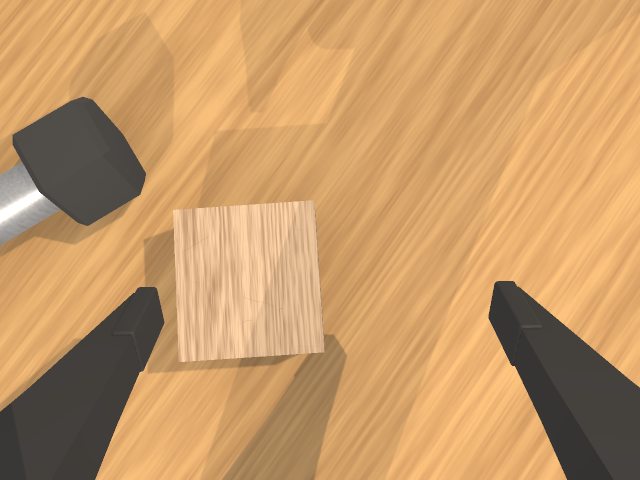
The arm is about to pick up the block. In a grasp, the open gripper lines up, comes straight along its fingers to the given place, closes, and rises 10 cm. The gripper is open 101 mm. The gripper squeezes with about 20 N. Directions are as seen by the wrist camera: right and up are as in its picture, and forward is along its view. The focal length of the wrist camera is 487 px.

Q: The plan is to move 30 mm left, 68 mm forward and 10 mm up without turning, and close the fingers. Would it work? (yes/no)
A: yes
